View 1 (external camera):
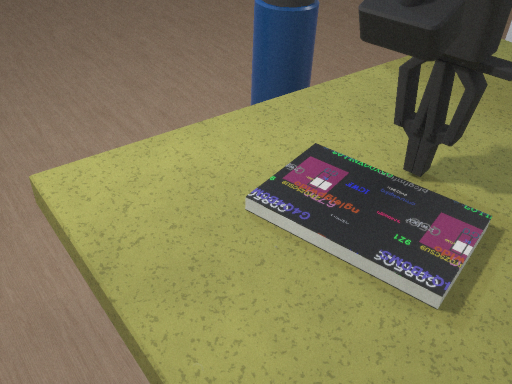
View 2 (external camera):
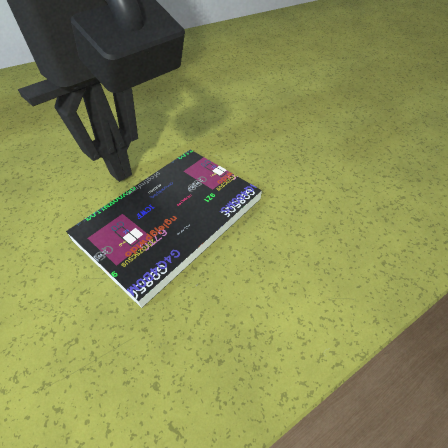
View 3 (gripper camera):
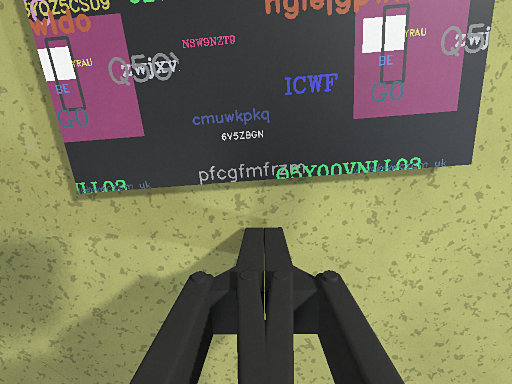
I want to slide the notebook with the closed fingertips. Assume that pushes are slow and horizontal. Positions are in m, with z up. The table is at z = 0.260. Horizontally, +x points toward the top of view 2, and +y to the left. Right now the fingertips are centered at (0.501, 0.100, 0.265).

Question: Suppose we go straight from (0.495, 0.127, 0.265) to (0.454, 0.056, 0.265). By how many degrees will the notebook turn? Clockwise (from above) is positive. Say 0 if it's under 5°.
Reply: 0
